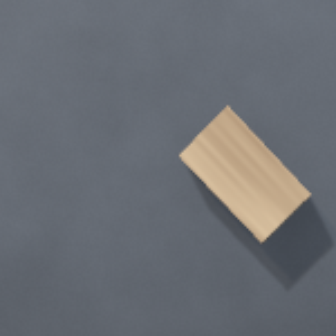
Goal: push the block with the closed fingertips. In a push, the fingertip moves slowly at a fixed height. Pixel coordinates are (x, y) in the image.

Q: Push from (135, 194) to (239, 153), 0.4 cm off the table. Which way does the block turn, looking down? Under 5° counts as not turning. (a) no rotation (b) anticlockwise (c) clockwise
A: c
